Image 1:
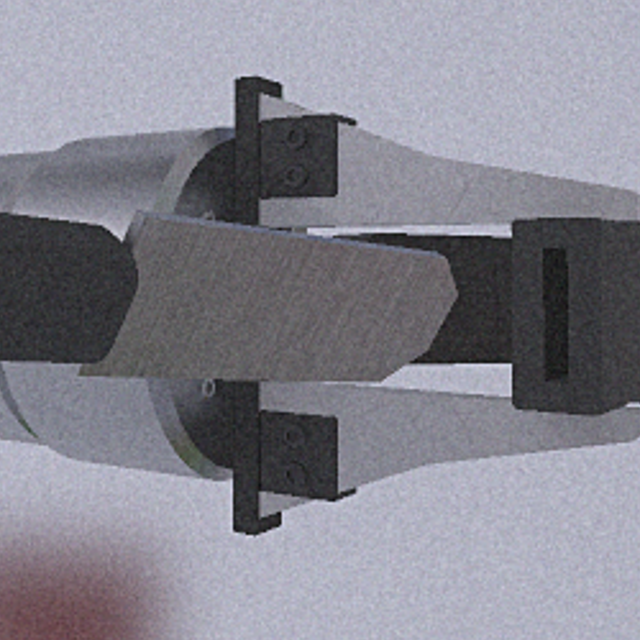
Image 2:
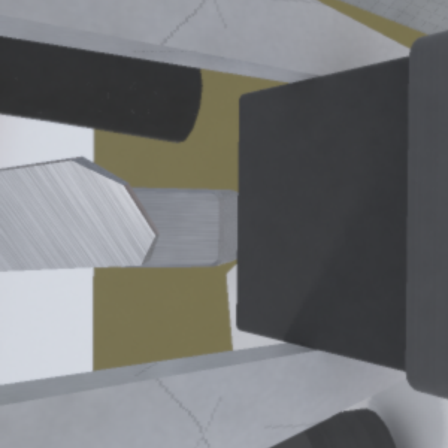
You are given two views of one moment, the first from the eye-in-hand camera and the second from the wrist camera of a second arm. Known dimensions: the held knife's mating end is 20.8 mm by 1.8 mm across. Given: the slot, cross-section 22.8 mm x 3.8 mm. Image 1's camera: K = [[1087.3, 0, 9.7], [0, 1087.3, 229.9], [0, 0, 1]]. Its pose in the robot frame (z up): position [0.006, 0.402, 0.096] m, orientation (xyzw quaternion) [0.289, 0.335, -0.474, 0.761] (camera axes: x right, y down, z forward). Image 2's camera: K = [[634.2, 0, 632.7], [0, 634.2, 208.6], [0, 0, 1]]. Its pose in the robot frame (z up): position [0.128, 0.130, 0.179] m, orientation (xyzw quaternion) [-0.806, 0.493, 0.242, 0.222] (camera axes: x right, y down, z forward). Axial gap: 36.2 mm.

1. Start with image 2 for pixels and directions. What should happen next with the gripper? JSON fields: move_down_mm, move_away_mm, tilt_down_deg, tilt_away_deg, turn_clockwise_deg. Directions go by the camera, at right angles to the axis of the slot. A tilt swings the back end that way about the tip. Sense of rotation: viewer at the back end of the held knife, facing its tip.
{"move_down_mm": 0.3, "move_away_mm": 6.9, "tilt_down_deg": -4, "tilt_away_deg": 14, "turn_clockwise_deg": -30}
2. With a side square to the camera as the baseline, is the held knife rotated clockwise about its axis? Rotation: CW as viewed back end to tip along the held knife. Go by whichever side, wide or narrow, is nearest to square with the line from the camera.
yes
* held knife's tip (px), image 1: (440, 321)
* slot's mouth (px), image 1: (555, 315)
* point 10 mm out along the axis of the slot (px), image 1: (539, 316)
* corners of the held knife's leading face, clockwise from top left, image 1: (453, 291), (458, 294), (427, 350), (422, 347)
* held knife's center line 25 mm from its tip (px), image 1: (332, 312)
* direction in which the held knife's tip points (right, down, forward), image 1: [0.81, 0.09, 0.58]
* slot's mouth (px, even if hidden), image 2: (289, 212)
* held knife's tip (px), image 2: (142, 209)
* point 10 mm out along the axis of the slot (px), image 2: (257, 212)
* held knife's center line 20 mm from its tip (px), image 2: (71, 216)
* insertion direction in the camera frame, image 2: [0.81, 0.00, -0.58]
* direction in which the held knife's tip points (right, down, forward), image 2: [0.93, -0.06, -0.37]
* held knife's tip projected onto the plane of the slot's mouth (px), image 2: (238, 210)
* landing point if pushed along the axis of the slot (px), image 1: (512, 315)
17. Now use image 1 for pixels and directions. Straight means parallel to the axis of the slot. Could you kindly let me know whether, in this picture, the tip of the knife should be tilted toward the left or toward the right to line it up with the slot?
The tip should be tilted toward the left.
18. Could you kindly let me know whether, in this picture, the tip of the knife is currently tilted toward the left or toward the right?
The tip is tilted toward the right.
